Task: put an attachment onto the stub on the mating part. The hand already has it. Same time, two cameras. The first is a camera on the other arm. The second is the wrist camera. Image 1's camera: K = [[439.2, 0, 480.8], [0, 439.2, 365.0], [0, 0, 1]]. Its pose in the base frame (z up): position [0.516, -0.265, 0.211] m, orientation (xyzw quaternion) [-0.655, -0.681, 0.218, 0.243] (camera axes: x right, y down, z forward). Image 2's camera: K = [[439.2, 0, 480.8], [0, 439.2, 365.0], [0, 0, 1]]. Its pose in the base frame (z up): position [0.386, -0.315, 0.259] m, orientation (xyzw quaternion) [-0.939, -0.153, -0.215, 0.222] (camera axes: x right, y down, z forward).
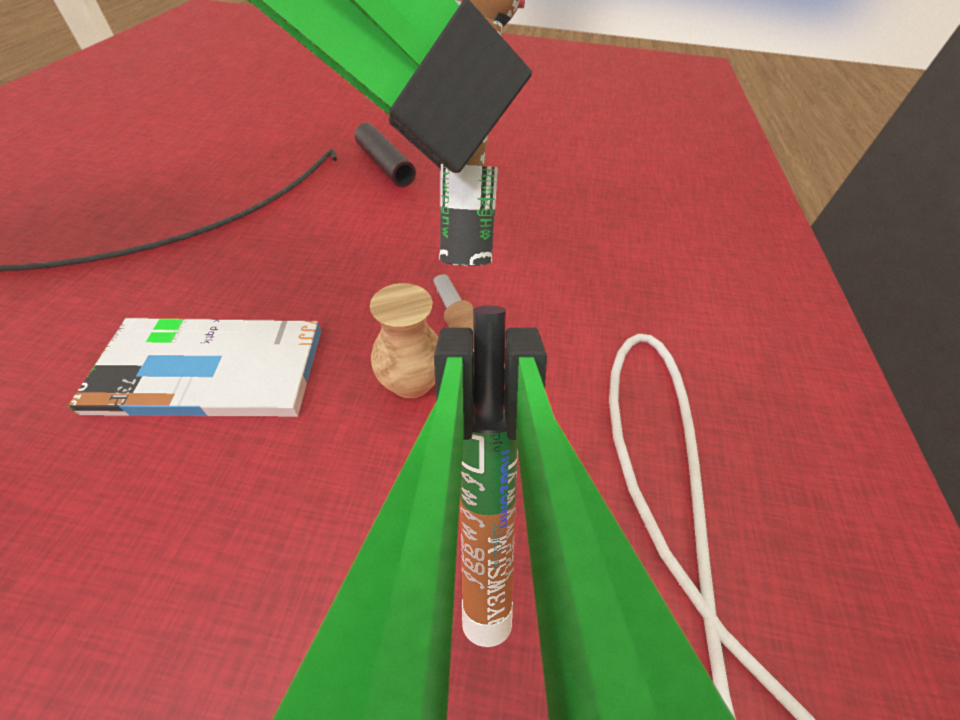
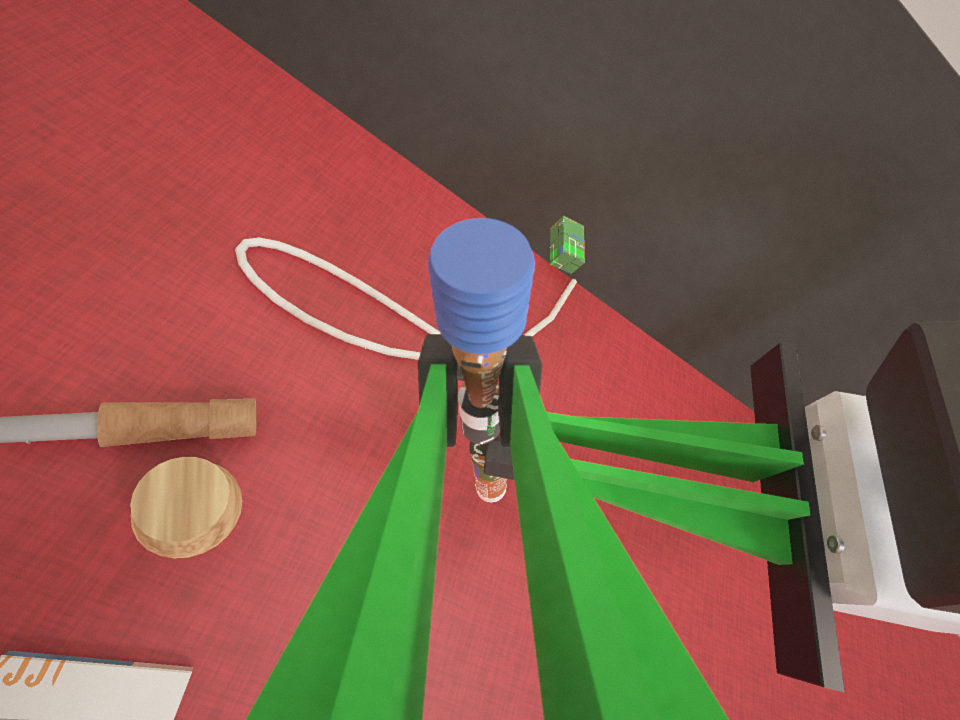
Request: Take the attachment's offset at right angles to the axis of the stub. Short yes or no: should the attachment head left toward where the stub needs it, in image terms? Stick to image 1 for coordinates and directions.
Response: No
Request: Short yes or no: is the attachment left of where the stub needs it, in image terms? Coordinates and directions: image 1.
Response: Yes
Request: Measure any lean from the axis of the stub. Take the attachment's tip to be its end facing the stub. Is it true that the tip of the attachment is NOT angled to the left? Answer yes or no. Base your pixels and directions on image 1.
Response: no
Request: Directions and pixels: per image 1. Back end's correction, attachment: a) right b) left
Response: b
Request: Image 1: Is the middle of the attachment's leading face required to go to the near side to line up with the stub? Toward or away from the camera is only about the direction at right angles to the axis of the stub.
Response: Yes
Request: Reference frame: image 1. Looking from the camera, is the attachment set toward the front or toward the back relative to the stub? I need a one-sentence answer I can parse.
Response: It is set toward the back.
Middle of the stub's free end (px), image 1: [489, 309]
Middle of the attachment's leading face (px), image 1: [465, 261]
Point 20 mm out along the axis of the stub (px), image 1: [490, 219]
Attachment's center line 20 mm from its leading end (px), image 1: [469, 164]
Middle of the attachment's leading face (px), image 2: [481, 425]
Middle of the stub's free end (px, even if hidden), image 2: [489, 421]
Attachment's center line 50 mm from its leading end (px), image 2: [481, 330]
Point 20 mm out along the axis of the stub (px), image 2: [488, 397]
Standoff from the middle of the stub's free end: 10.9 mm
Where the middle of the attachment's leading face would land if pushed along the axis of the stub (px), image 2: [481, 436]
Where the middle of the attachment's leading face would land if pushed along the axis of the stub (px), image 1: [466, 308]
